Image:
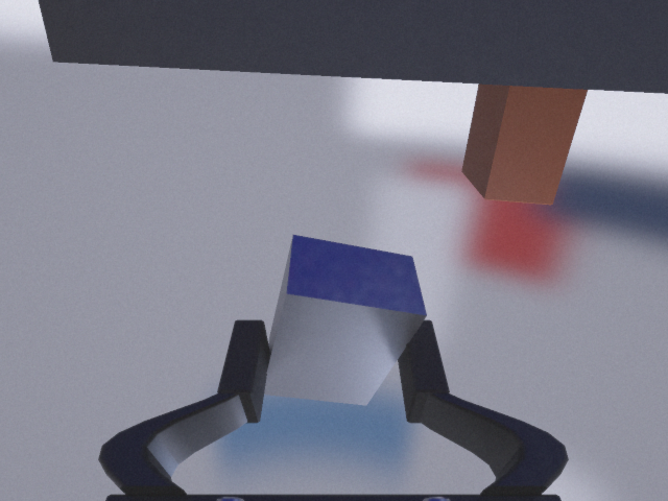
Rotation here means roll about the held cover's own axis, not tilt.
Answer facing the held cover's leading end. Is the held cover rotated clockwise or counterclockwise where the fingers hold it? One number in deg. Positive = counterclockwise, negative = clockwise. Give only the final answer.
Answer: 14.0
